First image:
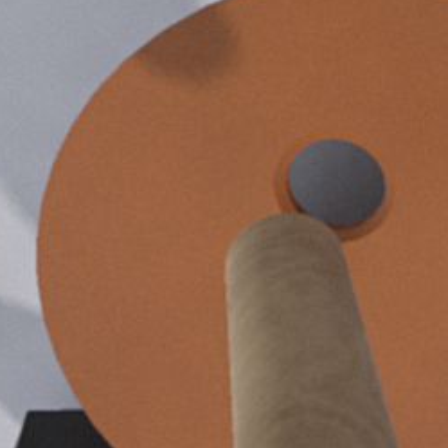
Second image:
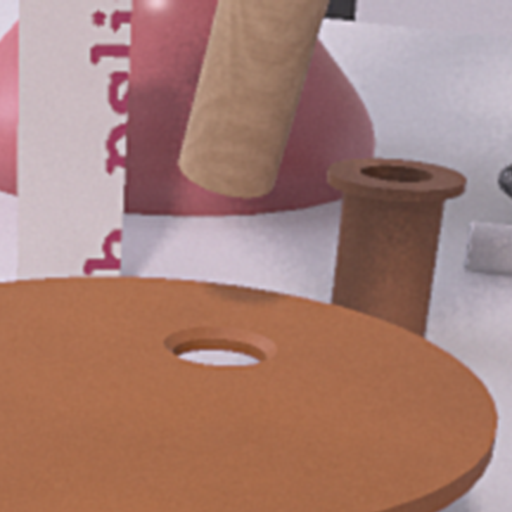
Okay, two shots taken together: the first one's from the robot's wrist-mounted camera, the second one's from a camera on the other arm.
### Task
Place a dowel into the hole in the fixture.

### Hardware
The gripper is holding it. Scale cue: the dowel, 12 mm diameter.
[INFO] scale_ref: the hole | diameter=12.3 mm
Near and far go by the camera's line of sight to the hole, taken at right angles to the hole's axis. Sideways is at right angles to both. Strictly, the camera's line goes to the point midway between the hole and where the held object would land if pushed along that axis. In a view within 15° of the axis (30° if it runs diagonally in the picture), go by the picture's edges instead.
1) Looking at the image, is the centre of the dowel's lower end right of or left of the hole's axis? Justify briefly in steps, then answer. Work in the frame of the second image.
Tip at (226, 172), hole at (220, 345)
Gap along the axis ≈ 22.0 mm
Pushed straight in, it lands at (213, 343)
Its miss has a component of 6.9 px left
Scale that way ≈ 7.72 px/mm
Offset = 6.9 / 7.72 = 0.9 mm
Answer: Left

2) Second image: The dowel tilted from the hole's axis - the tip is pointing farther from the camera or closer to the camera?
Farther

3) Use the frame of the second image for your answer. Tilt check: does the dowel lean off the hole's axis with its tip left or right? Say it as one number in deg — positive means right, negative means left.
-10

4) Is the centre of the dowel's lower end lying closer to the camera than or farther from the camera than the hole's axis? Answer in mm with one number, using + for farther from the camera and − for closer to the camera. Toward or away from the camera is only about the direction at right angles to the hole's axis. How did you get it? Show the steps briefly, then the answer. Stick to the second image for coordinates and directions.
The second image: tip at (226, 172), hole at (220, 345)
The first image: tip at (286, 265), hole at (334, 188)
Let g be the gap along the axis, d the offset away from the second image's camera, and s the offset to the right in the second image
s ≈ -0.9 mm
In the second image it looks 21.0 mm out along the axis: 0.94 g + 0.33 d = 21.0
In the first image it looks -0.8 mm across the axis (right is positive): -0.97 d + 0.24 s = -0.8
Solving: g = 22.1 mm, d = 0.6 mm
Answer: 0.6
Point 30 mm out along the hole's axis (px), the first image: (278, 297)
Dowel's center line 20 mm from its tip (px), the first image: (301, 358)
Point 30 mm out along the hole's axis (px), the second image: (239, 106)
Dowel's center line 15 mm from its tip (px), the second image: (258, 55)
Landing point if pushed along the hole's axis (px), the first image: (326, 190)
